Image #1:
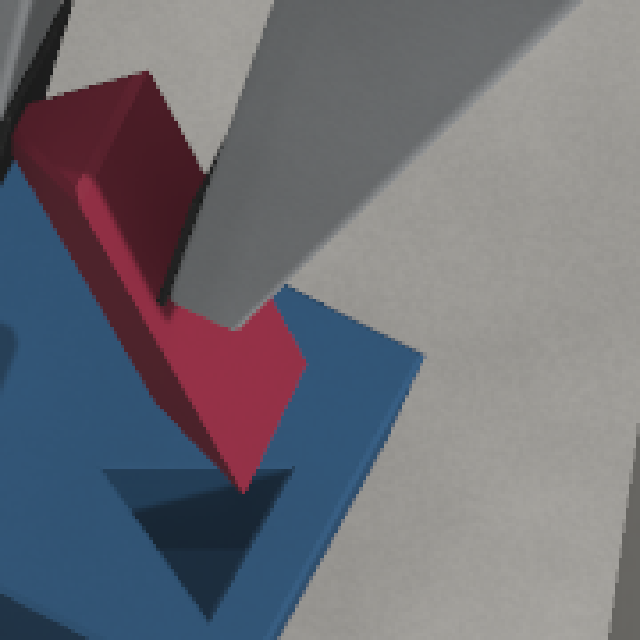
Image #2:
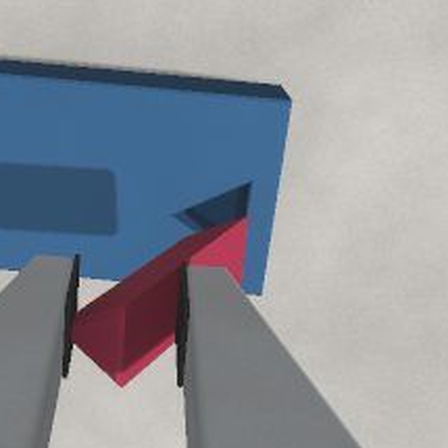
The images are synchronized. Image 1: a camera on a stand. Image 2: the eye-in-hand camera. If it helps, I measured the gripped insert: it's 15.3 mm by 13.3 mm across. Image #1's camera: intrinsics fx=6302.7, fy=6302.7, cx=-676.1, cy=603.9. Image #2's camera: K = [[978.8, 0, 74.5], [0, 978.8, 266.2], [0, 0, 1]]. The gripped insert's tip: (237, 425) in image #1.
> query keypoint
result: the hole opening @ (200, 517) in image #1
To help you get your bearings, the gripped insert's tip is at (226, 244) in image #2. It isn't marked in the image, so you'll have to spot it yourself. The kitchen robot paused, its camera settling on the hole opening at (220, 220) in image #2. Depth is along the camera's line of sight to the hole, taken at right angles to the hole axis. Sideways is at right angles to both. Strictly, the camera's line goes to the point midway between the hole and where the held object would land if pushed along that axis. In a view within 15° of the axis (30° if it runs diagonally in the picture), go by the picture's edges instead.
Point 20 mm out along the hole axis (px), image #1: (234, 431)
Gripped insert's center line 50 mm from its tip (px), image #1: (75, 134)
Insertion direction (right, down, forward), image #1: [-0.04, 0.40, 0.91]
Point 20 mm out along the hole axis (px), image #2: (226, 249)
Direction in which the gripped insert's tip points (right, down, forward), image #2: [0.53, -0.33, 0.78]
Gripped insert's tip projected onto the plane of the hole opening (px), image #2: (220, 216)
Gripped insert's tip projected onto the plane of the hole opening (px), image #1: (203, 509)

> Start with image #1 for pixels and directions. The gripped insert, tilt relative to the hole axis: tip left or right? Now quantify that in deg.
Right, 28 deg

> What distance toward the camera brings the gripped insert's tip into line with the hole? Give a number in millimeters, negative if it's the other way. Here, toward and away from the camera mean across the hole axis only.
+1

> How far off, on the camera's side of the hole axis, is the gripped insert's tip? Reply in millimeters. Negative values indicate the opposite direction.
-1

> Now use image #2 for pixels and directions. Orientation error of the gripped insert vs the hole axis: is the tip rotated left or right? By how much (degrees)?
Right, 28 deg
